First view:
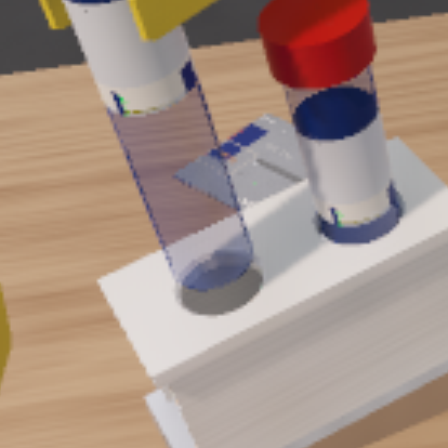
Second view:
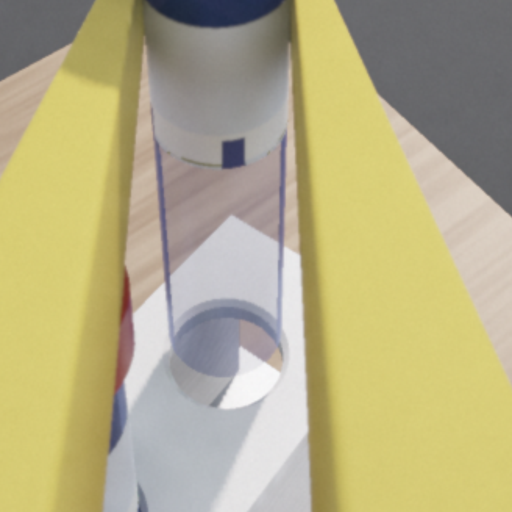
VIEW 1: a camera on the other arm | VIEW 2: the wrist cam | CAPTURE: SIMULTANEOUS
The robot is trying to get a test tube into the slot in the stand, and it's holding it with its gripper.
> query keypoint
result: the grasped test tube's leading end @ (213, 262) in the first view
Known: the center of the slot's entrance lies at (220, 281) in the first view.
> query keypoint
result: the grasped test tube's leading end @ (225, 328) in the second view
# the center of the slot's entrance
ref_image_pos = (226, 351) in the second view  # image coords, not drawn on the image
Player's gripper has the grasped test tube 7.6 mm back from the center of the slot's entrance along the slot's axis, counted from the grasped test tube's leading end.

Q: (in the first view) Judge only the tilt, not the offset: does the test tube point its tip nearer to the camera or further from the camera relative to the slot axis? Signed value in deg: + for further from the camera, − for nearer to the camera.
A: 0
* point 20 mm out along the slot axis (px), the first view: (200, 228)
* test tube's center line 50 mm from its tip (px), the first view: (160, 114)
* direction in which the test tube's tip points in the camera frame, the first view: [0.18, 0.68, 0.72]
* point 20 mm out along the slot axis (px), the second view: (225, 290)
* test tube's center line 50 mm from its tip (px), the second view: (220, 154)
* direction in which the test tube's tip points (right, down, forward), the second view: [0.01, 0.80, 0.60]
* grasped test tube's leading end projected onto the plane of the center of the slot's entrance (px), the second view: (225, 351)
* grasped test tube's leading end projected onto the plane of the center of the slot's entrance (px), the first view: (220, 281)
